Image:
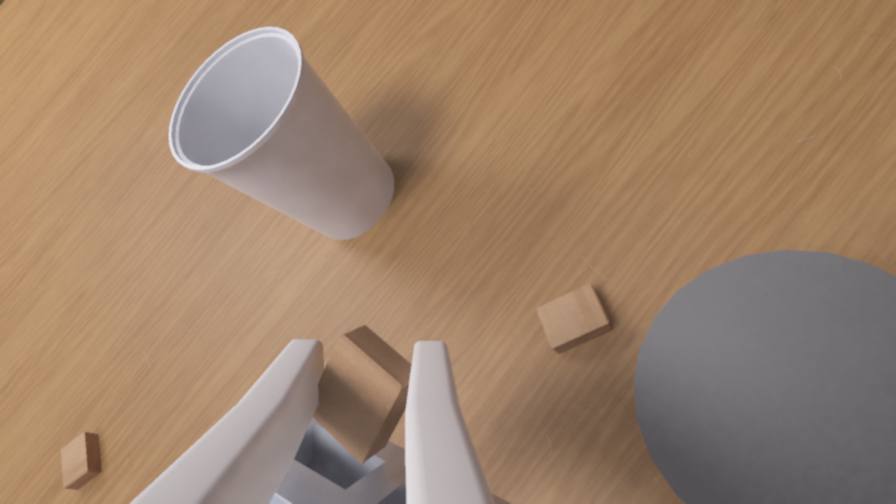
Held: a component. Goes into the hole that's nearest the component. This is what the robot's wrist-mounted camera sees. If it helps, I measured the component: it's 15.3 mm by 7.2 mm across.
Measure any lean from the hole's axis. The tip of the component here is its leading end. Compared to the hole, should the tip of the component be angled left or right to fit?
Right.
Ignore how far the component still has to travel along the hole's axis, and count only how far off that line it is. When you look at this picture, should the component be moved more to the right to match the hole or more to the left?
left
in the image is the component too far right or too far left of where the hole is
too far right
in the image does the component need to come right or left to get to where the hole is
left
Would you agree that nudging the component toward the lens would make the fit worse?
No
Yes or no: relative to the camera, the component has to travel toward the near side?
Yes
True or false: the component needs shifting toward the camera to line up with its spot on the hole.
True
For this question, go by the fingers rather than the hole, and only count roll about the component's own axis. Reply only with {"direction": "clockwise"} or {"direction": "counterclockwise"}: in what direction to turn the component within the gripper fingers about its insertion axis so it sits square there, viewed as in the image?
{"direction": "counterclockwise"}
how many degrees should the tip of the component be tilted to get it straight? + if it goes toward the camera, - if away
+13°
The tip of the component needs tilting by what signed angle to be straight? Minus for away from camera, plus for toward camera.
+13°
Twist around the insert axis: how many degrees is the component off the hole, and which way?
2°, counterclockwise
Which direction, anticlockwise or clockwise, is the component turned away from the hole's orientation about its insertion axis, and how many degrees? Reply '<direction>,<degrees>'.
anticlockwise,2
